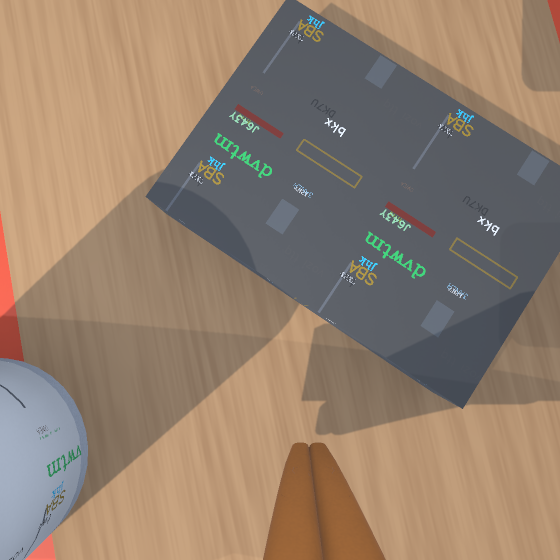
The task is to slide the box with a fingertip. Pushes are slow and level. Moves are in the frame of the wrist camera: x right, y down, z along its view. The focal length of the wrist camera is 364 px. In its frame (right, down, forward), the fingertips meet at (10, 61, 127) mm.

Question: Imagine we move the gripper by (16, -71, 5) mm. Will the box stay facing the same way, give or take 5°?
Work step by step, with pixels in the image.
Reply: The push goes from (308, 453) to (351, 250).
In the image, it goes mostly up.
The center of mass is at (363, 203).
The push's line passes through the center of mass.
Pushing up, through the center of mass, slides it with almost no turn.
Answer: Yes.
